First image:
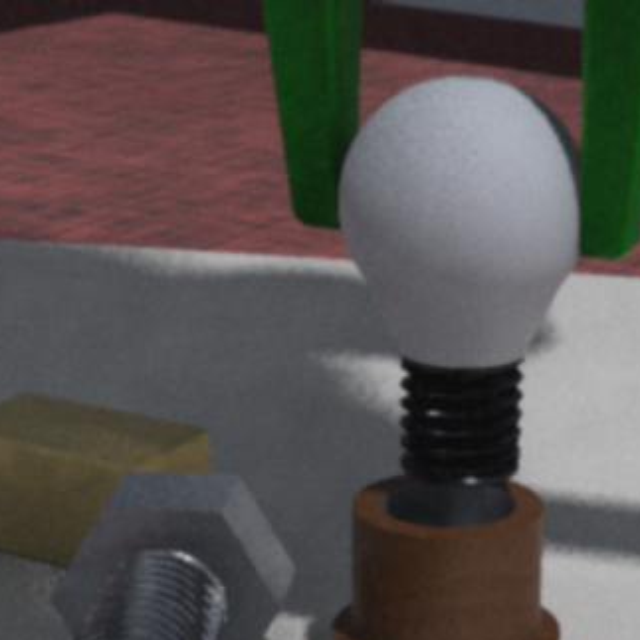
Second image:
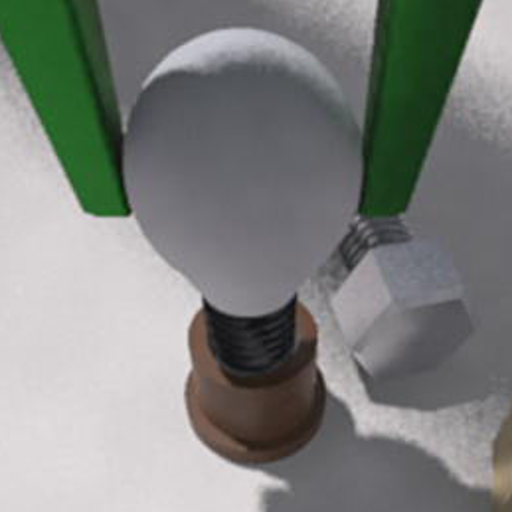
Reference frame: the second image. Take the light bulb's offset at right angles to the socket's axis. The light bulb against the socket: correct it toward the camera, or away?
away
